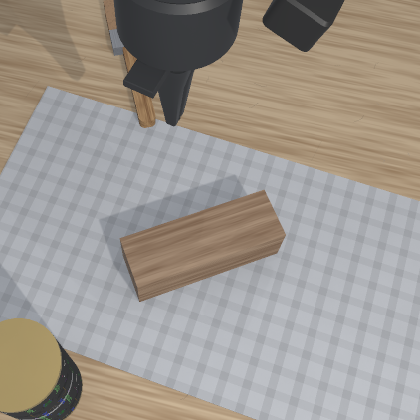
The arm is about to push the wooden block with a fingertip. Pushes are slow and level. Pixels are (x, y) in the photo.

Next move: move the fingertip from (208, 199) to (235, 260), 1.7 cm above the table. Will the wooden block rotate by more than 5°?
Yes.
